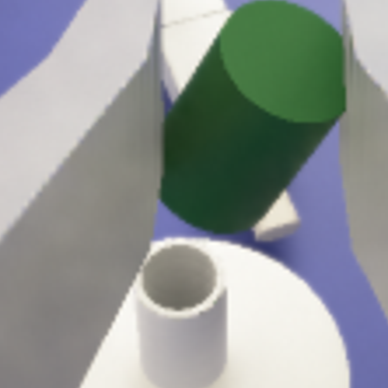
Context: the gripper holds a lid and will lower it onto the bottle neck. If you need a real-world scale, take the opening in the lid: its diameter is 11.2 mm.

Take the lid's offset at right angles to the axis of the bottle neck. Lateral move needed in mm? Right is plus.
-4 mm
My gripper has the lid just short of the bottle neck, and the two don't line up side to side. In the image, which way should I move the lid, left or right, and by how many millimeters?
Left, 4 mm
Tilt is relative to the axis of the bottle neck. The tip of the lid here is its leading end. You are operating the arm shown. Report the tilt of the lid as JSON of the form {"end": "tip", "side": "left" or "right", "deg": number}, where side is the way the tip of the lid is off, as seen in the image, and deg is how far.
{"end": "tip", "side": "left", "deg": 22}
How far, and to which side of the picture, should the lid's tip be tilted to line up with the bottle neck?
22° to the right
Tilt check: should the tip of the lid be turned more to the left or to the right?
right
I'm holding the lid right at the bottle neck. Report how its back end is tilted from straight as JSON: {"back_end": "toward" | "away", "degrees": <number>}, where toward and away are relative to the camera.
{"back_end": "toward", "degrees": 3}
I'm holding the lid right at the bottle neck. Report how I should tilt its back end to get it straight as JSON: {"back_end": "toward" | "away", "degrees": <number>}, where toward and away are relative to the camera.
{"back_end": "away", "degrees": 3}
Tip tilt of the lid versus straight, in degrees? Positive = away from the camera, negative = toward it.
+3°
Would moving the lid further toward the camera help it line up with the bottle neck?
No
